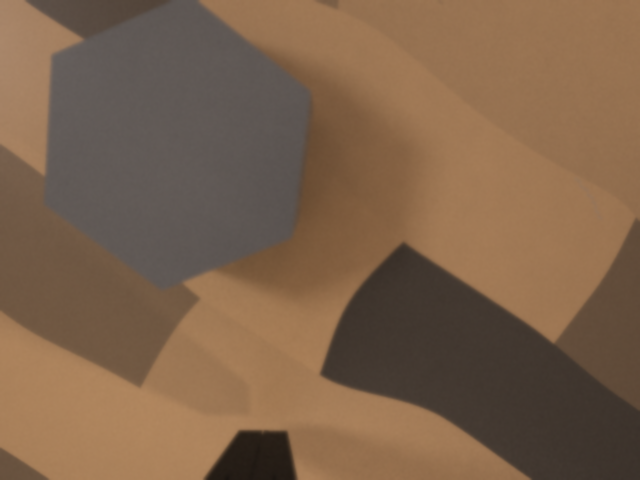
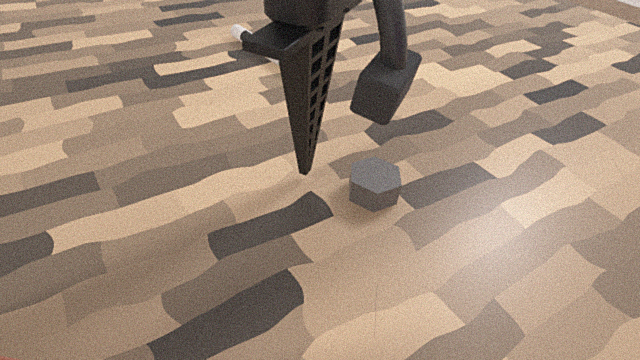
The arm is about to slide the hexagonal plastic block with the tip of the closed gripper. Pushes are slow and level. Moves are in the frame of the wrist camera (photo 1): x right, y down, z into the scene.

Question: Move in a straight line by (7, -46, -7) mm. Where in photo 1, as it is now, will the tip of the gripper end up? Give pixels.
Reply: (303, 183)

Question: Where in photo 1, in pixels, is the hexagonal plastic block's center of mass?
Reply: (192, 150)

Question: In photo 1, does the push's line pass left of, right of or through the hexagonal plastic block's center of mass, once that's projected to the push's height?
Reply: Right of it

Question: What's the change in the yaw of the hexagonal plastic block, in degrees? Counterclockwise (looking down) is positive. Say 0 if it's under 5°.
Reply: 26

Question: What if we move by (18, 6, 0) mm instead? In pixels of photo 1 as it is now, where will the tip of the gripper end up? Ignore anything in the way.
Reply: (363, 477)

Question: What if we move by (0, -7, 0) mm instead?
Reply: (263, 409)

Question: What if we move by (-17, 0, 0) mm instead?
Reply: (165, 446)
